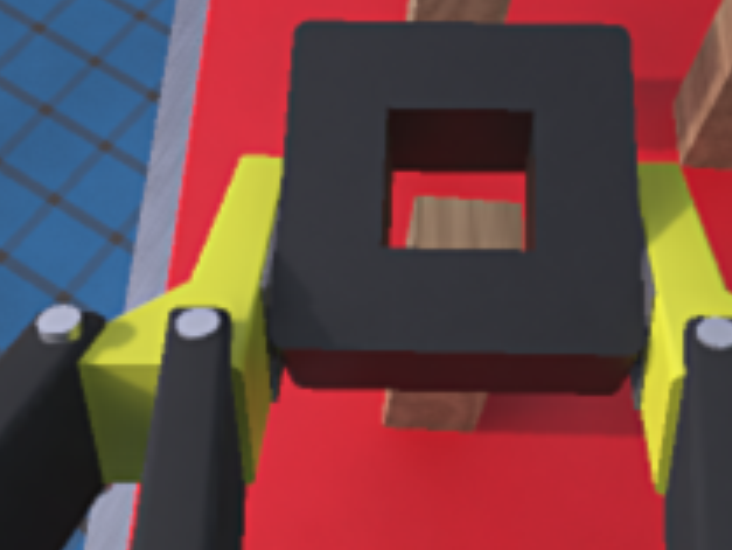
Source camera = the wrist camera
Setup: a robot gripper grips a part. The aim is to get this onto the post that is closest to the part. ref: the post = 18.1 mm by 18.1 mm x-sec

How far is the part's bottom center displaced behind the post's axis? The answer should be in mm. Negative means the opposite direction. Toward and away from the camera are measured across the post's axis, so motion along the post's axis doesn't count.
-13.9
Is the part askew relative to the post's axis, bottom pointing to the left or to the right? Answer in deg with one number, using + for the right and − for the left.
+4.7
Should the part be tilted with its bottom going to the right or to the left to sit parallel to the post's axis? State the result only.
Left
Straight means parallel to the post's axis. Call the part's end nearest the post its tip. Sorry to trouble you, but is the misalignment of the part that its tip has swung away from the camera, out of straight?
Yes
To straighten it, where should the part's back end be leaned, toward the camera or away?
It should be leaned away from the camera.
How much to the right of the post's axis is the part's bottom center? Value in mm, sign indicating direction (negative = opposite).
-2.0
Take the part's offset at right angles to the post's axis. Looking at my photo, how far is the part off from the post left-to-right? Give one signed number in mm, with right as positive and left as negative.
-2.0 mm
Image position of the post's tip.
(469, 247)
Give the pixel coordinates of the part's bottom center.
(458, 235)
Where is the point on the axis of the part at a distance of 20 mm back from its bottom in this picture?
(459, 179)
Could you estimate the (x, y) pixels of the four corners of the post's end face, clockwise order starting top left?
(415, 195), (522, 203), (524, 300), (412, 293)
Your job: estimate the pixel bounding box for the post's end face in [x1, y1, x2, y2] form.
[412, 195, 524, 300]
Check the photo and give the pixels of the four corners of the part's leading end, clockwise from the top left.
(310, 91), (611, 95), (624, 396), (288, 389)
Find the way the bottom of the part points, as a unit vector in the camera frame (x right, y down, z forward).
[0.01, 0.42, 0.91]
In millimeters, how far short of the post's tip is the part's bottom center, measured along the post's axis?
27.4 mm
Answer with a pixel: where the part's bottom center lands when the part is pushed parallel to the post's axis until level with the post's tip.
(436, 318)
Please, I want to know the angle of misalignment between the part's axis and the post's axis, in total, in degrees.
11.0 deg
